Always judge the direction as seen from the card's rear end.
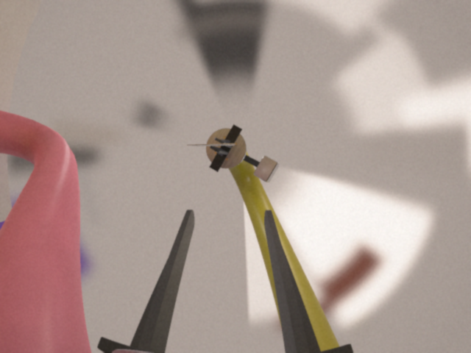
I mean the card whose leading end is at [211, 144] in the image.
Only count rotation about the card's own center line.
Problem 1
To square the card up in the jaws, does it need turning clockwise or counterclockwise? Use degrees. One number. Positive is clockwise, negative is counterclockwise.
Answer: -30.6
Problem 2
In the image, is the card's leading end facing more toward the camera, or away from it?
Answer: Toward
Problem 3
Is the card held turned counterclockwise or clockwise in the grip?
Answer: Clockwise
